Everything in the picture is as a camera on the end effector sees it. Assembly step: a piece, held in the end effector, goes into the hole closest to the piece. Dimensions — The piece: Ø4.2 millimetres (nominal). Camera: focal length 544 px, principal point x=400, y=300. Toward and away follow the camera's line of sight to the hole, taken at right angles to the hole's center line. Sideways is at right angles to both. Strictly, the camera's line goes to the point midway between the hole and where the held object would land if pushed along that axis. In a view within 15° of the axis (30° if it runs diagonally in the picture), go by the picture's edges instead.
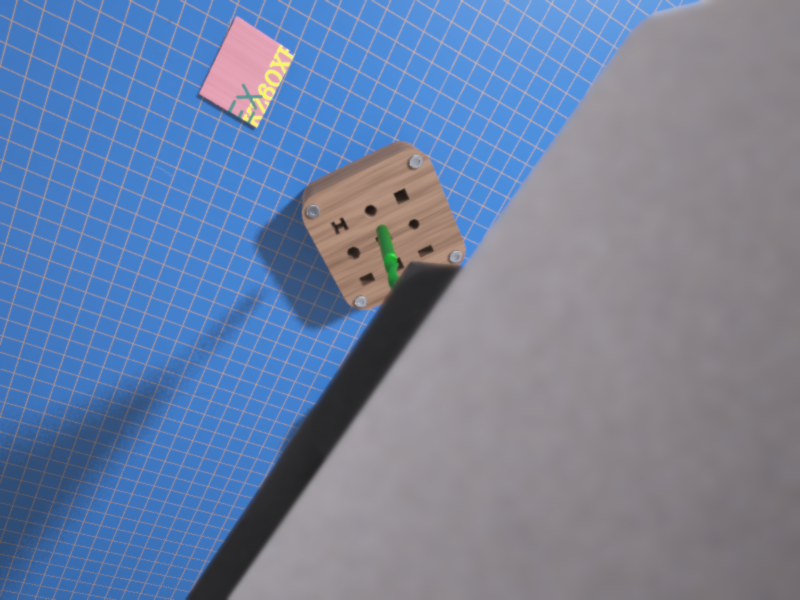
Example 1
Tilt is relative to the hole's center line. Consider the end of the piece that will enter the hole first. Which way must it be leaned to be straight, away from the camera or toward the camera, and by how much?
Away from the camera, 2°
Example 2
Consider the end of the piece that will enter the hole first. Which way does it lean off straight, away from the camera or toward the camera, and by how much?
Toward the camera, 2°
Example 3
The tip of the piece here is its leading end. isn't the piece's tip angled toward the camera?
yes
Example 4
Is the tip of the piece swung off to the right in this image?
Yes.
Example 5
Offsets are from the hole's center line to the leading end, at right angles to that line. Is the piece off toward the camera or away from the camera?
toward the camera
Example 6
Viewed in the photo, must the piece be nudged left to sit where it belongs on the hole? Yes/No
Yes
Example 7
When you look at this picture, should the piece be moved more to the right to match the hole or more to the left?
left
